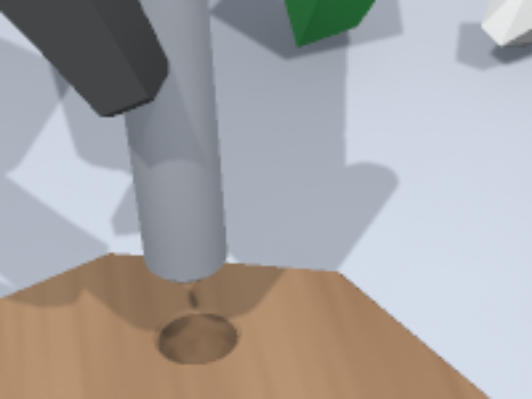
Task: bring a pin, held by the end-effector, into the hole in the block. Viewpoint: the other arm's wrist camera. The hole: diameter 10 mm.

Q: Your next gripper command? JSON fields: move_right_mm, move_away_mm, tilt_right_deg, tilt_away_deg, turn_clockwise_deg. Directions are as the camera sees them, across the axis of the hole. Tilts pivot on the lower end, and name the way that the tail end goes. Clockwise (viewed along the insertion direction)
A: {"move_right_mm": 0.1, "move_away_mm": 0.0, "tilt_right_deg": -1, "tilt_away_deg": 2, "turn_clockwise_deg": 0}
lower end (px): (186, 263)
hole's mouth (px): (197, 335)
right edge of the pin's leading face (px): (216, 260)
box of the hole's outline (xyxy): [157, 310, 237, 361]
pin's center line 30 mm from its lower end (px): (160, 24)
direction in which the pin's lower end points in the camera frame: [0.02, 0.67, 0.74]
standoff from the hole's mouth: 11 mm
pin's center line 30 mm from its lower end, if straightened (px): (153, 20)
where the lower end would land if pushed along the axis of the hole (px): (196, 335)
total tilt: 2°
